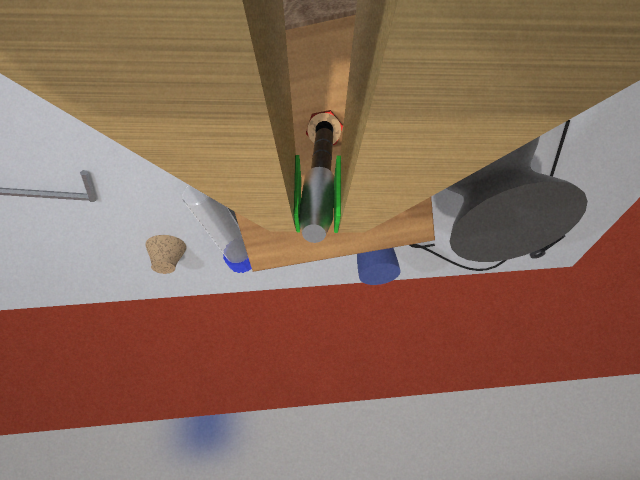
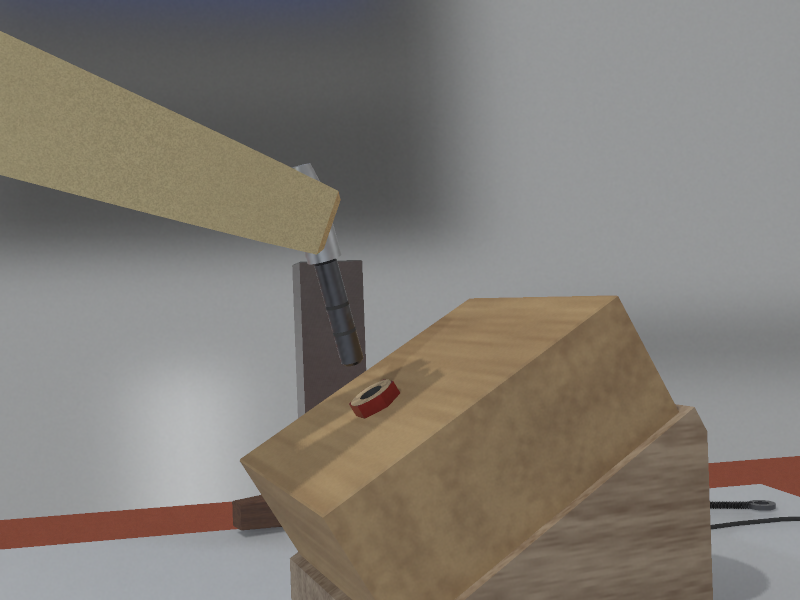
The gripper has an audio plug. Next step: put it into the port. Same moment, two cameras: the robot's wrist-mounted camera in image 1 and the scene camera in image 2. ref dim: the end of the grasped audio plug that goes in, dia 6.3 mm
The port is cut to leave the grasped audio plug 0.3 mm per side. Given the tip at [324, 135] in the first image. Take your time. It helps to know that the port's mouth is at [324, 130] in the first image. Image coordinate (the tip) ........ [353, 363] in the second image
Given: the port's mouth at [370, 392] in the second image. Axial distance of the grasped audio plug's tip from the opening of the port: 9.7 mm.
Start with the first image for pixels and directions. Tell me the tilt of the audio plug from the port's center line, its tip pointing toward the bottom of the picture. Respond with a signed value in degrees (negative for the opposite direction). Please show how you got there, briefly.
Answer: Tip at [324, 135]
50 mm back along its center line: [315, 220]
If it were straight, that would be at [326, 175]
The difference has a component of 47.0 px toward the bottom of the picture
At about 3.66 px/mm, that's 47.0 / 3.66 = 12.8 mm
Its tail end leans asin(12.8 / 50) = 15° that way, so its tip points toward the top of the picture
=> -15
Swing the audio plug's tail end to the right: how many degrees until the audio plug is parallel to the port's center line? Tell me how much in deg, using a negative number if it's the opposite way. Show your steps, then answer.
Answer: Tip at [324, 135]
50 mm back along its center line: [315, 220]
If it were straight, that would be at [326, 175]
The difference has a component of 11.3 px to the left
At about 3.87 px/mm, that's 11.3 / 3.87 = 2.9 mm
Its tail end leans asin(2.9 / 50) = 3° that way, so its tip points to the right
=> 3
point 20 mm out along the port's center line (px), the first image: [324, 141]
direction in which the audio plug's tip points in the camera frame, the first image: [0.06, -0.65, 0.76]
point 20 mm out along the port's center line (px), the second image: [334, 331]
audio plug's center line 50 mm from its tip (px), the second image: [304, 186]
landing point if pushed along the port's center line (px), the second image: [370, 392]
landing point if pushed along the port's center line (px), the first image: [324, 130]
